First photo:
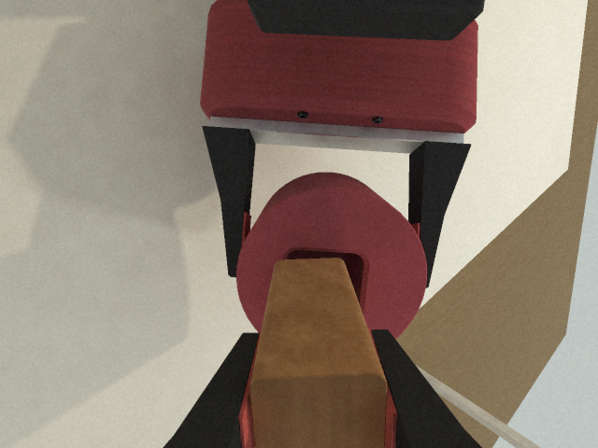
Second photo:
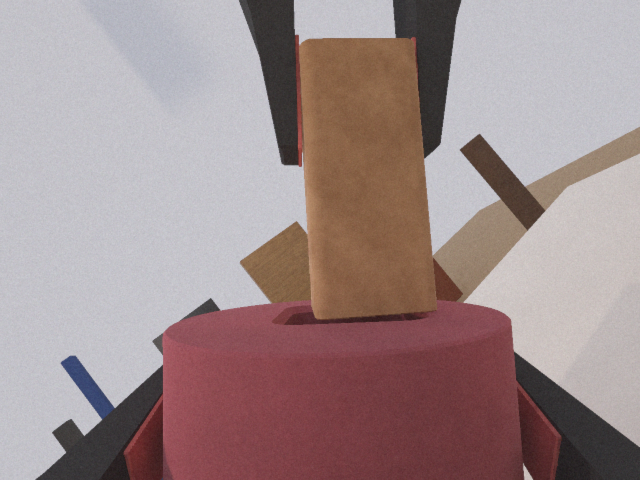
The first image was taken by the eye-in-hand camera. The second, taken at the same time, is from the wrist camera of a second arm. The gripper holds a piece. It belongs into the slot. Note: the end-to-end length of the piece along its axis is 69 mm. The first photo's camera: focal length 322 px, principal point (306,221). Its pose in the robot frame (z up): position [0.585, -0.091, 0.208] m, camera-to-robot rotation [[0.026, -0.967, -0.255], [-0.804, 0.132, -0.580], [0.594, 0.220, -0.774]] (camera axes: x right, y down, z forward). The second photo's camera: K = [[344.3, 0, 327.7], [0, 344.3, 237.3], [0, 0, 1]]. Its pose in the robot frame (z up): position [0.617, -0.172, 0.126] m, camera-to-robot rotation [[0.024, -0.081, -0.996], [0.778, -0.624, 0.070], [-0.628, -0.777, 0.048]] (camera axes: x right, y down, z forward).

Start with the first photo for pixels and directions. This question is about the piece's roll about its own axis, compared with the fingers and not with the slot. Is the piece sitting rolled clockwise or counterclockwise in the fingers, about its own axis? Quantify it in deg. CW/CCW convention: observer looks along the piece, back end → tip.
0.0°
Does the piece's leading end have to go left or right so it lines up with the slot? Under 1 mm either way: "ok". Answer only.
right
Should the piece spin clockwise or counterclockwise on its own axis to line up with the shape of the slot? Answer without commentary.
clockwise
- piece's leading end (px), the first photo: (310,290)
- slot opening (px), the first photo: (323,289)
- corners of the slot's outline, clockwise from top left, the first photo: (286,250), (366,255), (357,326), (282,321)
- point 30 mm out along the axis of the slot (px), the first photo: (327,329)
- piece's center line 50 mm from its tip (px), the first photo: (315,372)
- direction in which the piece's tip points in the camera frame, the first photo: [-0.02, -0.26, 0.97]
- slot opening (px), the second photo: (347,311)
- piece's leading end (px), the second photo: (367,308)
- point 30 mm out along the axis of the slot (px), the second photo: (342,203)
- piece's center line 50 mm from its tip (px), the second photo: (354,133)
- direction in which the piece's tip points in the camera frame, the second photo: [0.06, 0.99, -0.08]
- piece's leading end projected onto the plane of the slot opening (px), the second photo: (367,310)
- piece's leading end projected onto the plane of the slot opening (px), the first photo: (310,290)
